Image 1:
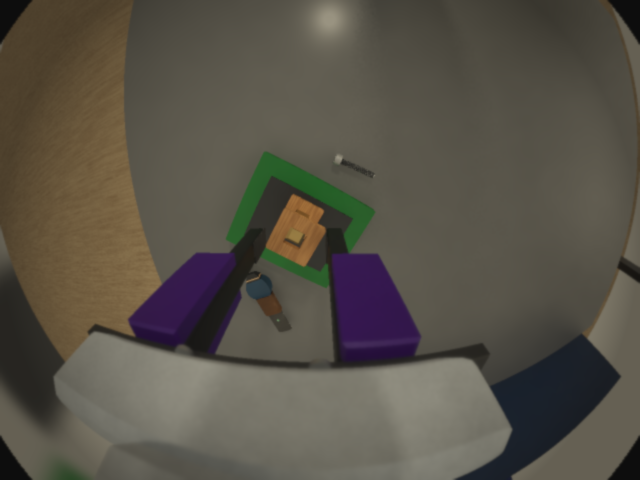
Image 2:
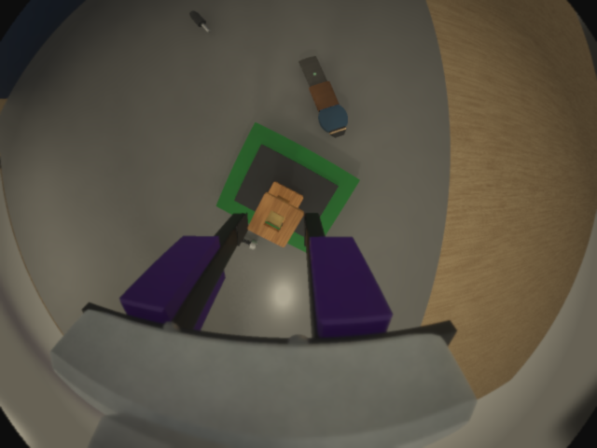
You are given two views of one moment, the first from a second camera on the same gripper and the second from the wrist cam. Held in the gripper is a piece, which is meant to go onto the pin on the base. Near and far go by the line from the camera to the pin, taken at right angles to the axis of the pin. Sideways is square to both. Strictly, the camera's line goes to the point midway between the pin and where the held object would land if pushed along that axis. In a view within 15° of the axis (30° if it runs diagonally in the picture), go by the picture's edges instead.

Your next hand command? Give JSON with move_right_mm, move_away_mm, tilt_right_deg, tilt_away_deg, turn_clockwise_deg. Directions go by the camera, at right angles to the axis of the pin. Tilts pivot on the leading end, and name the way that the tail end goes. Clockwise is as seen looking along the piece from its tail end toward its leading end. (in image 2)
{"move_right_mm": 0.0, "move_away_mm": 0.1, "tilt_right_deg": -1, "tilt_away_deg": 0, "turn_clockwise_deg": 0}
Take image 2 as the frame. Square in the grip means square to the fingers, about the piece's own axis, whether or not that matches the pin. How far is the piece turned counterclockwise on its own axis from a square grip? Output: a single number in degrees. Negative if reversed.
-29
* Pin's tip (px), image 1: (295, 235)
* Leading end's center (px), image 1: (295, 236)
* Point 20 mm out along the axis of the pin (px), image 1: (293, 247)
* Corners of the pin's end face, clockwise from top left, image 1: (293, 228), (303, 233), (298, 243), (288, 238)
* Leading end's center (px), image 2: (275, 219)
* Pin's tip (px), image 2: (275, 218)
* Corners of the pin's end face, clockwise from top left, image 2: (273, 211), (282, 216), (278, 225), (268, 220)
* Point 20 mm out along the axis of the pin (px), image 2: (272, 228)
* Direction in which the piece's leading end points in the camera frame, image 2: [0.00, -0.35, 0.94]
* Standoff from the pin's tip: 1.0 mm
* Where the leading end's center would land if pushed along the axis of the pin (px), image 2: (275, 218)
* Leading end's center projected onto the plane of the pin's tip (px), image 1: (295, 236)
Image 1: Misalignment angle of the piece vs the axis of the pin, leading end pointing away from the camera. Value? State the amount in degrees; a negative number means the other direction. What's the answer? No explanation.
0
